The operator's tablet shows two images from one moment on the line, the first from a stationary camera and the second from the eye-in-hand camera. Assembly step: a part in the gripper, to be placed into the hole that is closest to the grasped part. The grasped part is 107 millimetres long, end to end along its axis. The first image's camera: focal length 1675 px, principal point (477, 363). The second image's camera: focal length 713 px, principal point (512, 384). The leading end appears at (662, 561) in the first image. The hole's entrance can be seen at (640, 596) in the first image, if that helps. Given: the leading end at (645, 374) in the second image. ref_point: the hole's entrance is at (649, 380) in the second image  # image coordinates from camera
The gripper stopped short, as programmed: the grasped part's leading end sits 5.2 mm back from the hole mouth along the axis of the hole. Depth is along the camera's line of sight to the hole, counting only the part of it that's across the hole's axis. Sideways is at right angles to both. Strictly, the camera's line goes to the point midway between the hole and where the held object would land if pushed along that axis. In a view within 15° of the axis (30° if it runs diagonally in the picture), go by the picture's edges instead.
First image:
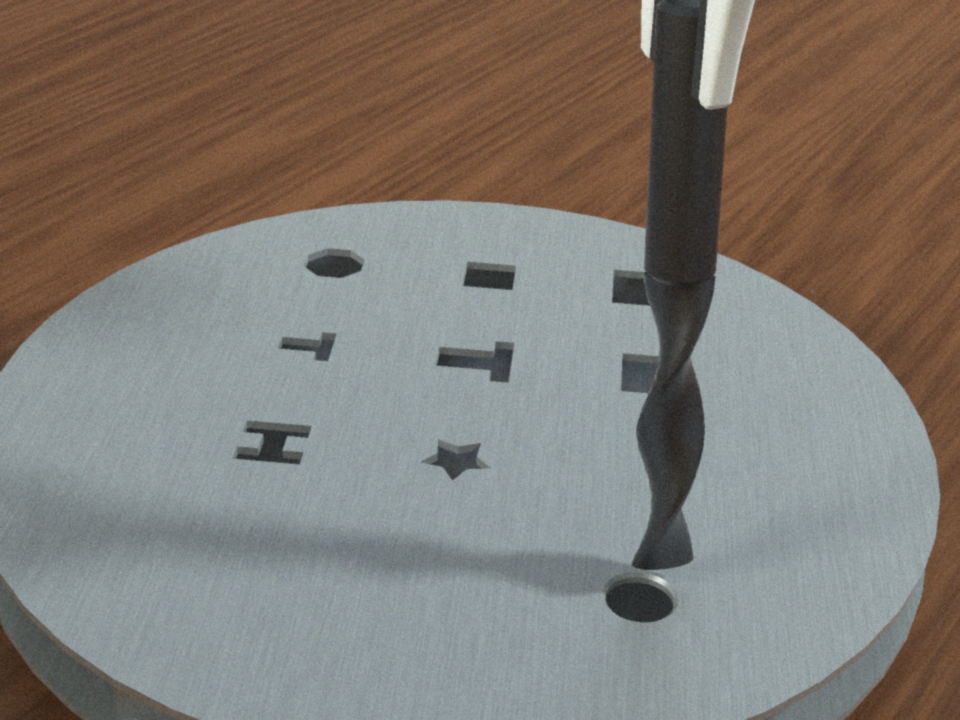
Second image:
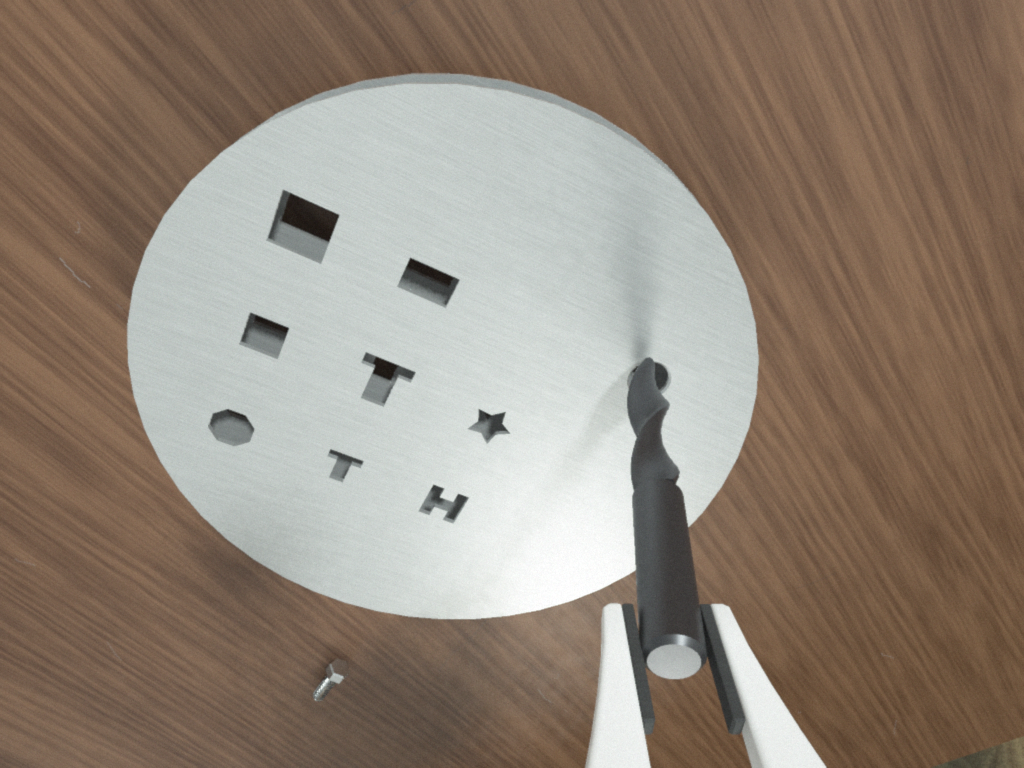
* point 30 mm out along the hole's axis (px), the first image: (655, 468)
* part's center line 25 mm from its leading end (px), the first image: (669, 445)
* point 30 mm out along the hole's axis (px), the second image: (667, 434)
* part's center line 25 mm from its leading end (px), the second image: (649, 418)
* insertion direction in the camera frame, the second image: [-0.01, -0.53, 0.85]
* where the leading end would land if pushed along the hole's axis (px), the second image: (642, 365)
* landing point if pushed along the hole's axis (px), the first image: (660, 582)
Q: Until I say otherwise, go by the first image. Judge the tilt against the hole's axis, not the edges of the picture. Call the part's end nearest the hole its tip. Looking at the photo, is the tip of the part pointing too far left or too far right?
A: It's pointing too far right.
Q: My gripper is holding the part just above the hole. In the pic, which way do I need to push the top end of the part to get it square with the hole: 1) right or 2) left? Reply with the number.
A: 1
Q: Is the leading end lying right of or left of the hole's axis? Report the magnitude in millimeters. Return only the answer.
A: 3.4 mm right
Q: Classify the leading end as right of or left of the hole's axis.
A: right
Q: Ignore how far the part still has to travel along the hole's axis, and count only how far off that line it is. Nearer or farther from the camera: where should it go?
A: nearer
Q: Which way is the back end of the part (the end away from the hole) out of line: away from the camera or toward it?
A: Away from the camera
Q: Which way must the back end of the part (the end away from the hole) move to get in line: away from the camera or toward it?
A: Toward it
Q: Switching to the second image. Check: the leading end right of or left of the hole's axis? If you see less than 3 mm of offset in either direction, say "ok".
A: ok
